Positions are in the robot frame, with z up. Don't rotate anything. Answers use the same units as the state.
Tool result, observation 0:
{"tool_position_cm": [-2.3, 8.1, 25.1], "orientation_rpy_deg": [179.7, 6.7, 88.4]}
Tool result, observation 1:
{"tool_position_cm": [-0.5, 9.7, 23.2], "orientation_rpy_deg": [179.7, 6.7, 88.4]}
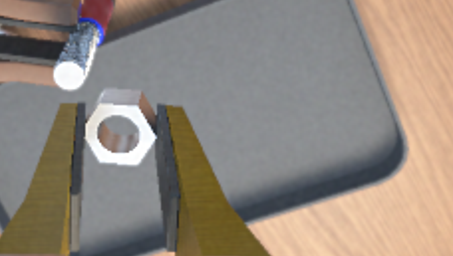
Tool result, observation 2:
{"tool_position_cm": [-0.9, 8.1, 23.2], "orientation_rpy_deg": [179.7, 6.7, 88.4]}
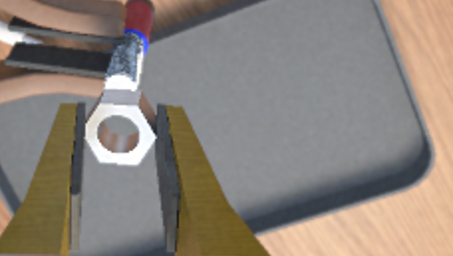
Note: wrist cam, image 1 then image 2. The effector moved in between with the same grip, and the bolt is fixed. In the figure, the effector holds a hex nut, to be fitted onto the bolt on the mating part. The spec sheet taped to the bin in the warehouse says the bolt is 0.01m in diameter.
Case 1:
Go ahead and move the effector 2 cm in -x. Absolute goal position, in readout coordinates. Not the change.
[-2.9, 8.1, 23.2]
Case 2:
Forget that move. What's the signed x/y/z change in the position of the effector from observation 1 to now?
[-0.4, -1.6, 0.0]
